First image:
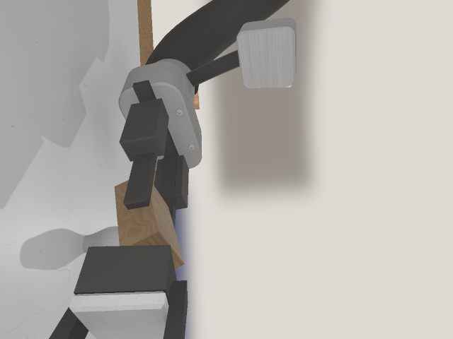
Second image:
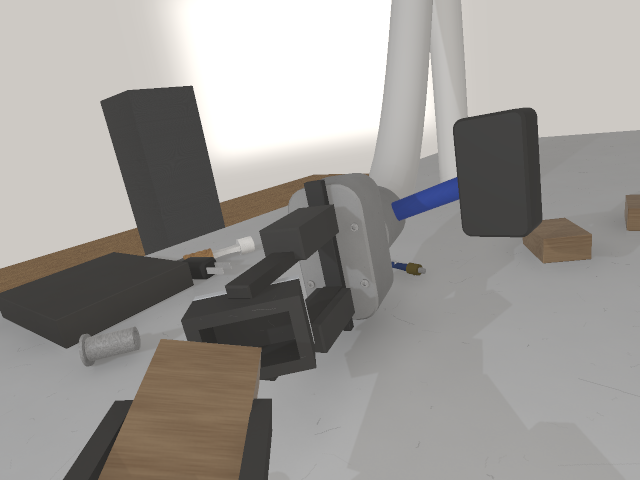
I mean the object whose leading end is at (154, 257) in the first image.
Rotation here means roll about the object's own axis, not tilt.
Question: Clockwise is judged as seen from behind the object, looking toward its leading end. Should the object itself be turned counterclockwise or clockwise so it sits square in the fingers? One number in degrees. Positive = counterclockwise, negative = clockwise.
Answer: 5.0
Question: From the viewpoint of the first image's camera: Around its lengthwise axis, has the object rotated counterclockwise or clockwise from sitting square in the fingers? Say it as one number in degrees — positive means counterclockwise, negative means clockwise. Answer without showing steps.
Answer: 5.0
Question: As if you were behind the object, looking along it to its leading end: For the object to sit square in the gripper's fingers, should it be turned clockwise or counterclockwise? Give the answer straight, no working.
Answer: counterclockwise
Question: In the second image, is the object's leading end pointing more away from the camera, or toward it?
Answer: away
